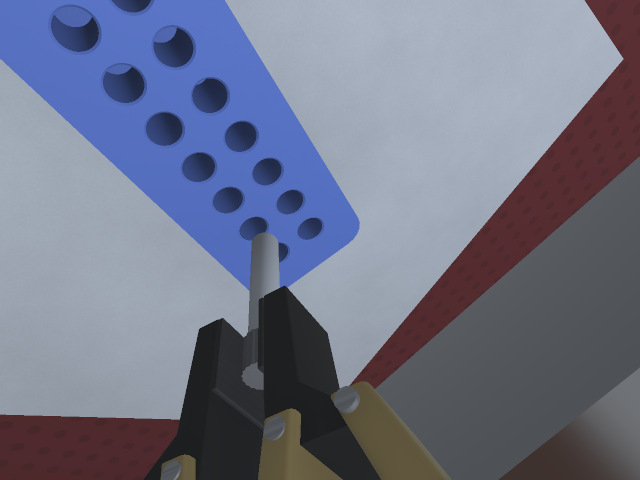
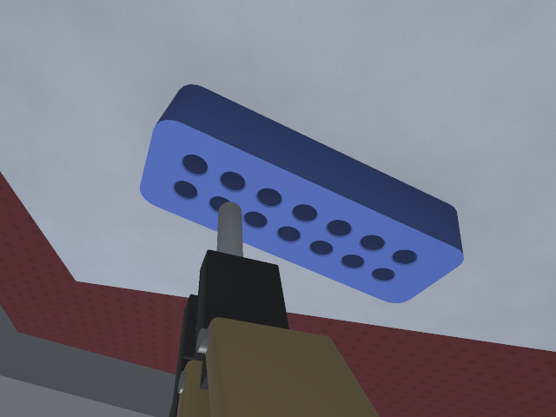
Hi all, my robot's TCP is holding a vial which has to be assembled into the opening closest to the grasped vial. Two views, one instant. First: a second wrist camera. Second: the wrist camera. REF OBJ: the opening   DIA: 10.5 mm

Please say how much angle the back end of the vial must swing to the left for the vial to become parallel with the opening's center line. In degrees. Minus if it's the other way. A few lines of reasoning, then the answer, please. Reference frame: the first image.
Tip at [264, 242]
20 mm back along its center line: [264, 280]
If it were straight, that would be at [285, 278]
The difference has a component of 18.5 px to the left
At about 3.2 px/mm, that's 18.5 / 3.2 = 5.8 mm
Its back end leans asin(5.8 / 20) = 17° that way, so its tip points to the right
=> -17
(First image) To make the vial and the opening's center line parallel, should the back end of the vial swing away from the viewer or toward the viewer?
away
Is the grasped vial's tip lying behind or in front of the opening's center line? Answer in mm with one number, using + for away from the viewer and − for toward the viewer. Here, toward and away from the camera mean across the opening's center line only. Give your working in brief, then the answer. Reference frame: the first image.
The first image: tip at [264, 242], opening at [253, 229]
The second image: tip at [230, 210], opening at [232, 182]
Let g be the gap along the axis, d the offset away from the first image's camera, and s the offset to the right in the first image
s ≈ 1.3 mm
In the first image it looks 5.5 mm out along the axis: 0.64 g + 0.77 d = 5.5
In the second image it looks 10.8 mm out along the axis: 0.72 g - 0.16 d + 0.68 s = 10.8
Solving: g = 13.0 mm, d = -3.6 mm
=> -3.6
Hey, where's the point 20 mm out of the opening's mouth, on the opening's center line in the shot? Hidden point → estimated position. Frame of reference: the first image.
[271, 262]
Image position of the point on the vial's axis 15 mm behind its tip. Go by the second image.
[229, 234]
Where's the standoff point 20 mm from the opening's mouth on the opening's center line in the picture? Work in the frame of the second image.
[218, 217]
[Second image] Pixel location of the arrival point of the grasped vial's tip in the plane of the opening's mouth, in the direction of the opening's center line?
[238, 188]
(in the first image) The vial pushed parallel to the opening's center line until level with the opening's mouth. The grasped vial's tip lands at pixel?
[253, 221]
